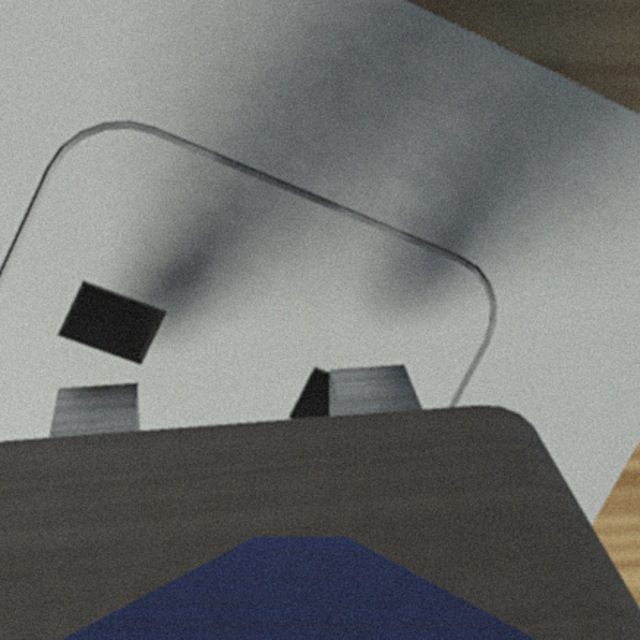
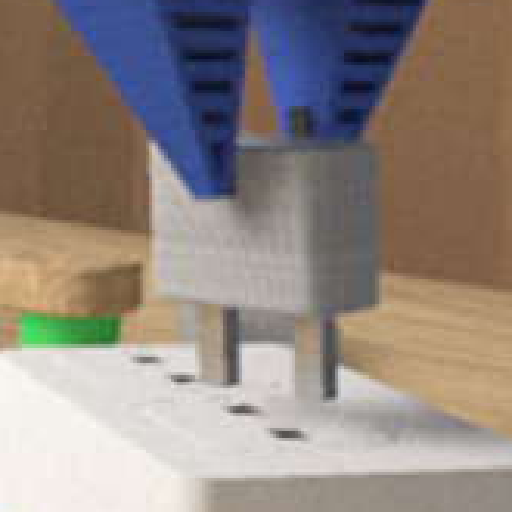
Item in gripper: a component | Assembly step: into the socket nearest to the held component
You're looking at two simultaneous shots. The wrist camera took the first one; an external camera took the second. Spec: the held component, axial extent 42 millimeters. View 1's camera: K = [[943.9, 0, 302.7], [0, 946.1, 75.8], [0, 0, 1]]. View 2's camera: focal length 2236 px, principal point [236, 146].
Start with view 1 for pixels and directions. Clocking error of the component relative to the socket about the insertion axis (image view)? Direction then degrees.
CCW 26 deg
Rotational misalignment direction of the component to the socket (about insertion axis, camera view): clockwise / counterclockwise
counterclockwise
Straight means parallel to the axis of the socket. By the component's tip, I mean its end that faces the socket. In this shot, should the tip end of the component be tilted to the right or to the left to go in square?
It should be tilted to the left.
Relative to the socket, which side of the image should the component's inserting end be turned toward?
Left
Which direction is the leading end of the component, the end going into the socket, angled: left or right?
right
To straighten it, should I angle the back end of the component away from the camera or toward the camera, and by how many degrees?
Toward the camera, 3 degrees
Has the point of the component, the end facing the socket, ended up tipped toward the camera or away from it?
Toward the camera
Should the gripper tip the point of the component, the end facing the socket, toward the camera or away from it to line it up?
Away from it
